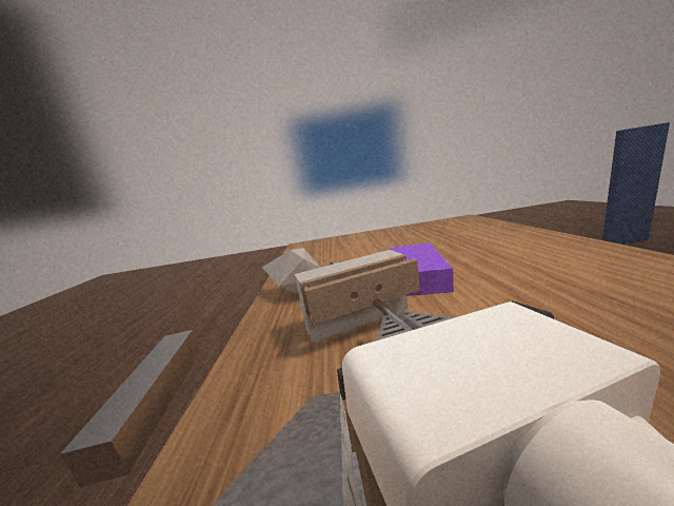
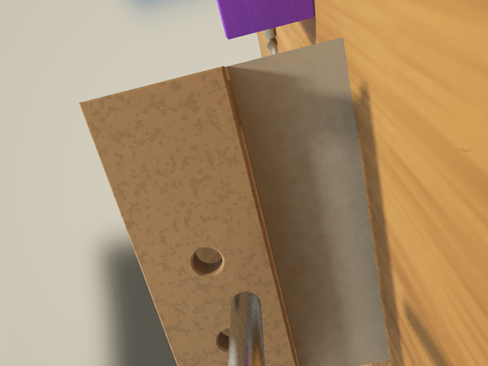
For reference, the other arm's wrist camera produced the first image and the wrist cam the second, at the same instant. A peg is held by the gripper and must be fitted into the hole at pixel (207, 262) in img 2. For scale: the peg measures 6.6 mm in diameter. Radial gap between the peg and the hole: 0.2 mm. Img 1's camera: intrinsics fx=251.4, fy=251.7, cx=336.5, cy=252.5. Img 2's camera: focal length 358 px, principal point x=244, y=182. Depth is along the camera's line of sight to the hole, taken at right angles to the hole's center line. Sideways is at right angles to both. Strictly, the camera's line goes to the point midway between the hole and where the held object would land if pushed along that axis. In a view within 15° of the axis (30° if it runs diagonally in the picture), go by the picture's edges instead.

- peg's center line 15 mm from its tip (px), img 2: x=246, y=360
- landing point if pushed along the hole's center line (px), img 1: x=371, y=298
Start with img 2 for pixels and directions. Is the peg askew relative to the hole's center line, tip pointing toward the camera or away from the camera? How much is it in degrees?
toward, 2°
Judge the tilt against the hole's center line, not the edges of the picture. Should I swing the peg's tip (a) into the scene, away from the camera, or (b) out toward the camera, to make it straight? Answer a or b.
a
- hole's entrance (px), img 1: x=378, y=288
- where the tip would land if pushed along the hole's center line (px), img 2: x=245, y=283
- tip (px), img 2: x=245, y=304
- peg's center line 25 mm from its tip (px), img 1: x=391, y=315
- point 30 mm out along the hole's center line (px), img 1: x=398, y=301
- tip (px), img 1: x=376, y=302
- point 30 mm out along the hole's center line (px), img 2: x=187, y=363
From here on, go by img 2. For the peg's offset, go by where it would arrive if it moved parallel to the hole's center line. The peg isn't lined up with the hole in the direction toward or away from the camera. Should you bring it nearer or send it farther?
Nearer
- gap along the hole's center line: 8 mm
